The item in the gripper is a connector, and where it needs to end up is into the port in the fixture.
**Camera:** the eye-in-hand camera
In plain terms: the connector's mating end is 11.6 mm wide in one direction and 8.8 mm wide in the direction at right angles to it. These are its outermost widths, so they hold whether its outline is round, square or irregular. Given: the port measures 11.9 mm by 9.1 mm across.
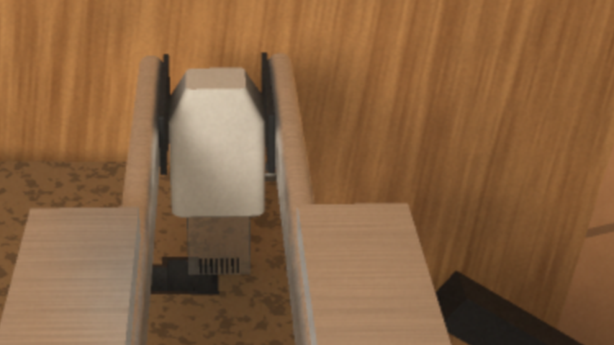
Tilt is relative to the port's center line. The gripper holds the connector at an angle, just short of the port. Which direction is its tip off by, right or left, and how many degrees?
Right, 3 degrees
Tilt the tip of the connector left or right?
Left
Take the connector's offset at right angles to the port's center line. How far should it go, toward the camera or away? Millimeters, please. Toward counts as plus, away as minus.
+4 mm
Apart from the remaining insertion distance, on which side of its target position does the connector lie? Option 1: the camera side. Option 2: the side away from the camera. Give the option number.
2
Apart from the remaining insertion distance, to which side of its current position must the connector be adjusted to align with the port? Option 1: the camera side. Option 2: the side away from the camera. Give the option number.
1
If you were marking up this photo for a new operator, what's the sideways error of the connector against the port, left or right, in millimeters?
Right, 7 mm
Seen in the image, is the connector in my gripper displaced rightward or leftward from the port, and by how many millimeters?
Rightward, 7 mm
